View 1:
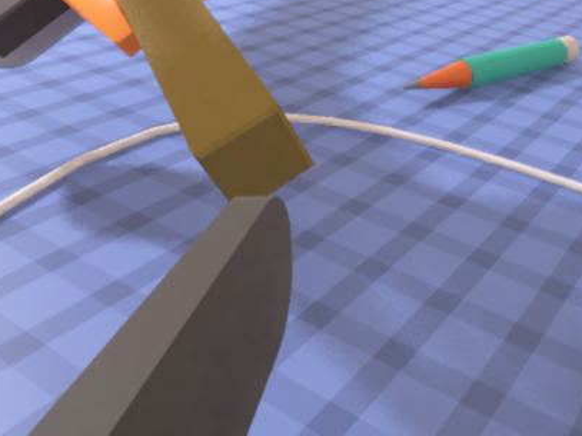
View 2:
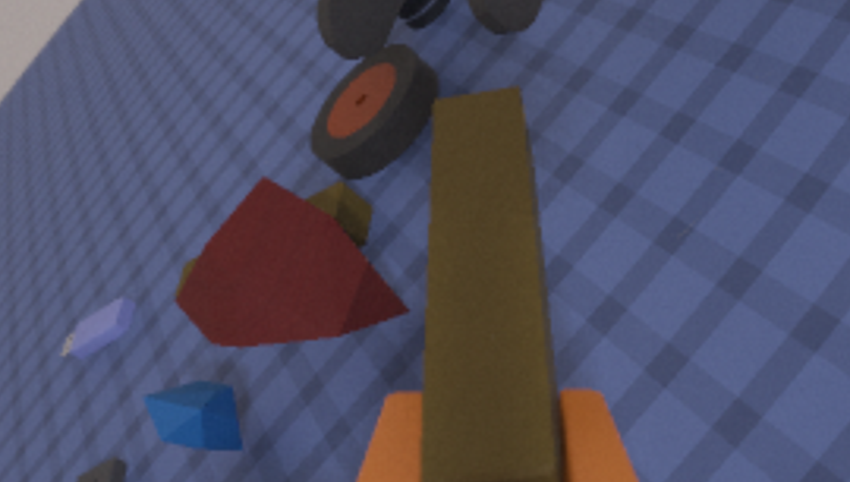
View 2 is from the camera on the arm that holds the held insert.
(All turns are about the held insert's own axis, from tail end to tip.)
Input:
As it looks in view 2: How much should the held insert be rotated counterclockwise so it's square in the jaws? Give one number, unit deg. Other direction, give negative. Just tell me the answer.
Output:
-10
